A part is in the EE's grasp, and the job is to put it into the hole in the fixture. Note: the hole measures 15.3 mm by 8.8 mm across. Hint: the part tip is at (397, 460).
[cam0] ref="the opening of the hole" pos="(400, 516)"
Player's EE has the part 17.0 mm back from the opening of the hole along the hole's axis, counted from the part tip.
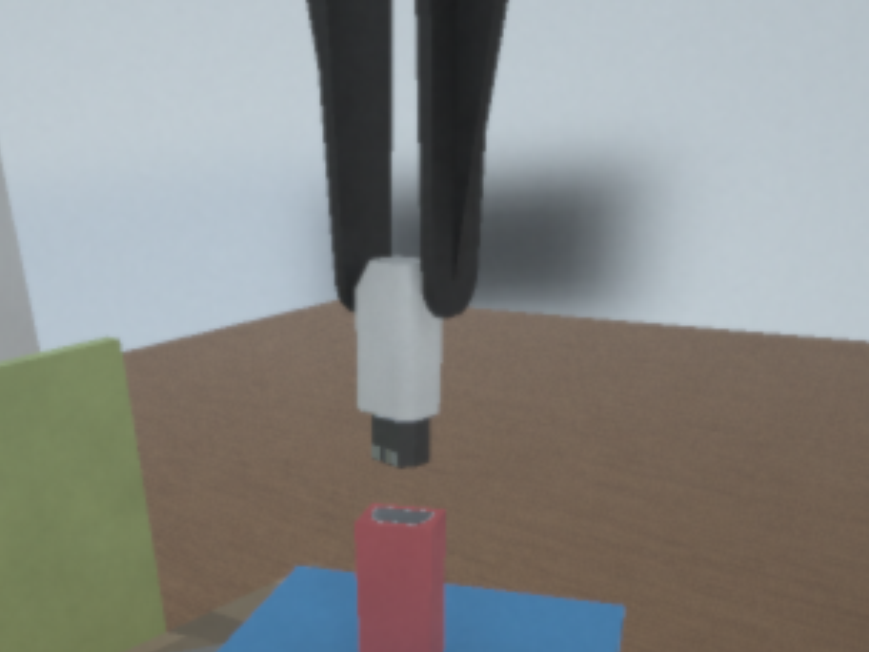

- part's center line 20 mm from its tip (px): (398, 379)
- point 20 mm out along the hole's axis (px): (399, 442)
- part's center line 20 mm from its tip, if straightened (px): (396, 379)
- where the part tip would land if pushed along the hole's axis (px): (397, 522)
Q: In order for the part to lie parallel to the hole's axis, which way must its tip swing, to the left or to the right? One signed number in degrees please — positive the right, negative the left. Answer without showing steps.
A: 1.3
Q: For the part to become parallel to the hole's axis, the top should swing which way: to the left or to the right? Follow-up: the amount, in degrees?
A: 1.3 deg left
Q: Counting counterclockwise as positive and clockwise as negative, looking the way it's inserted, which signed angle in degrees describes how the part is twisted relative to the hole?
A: -30.8°
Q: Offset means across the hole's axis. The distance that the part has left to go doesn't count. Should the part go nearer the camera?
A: No
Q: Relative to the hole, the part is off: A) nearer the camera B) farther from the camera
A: A
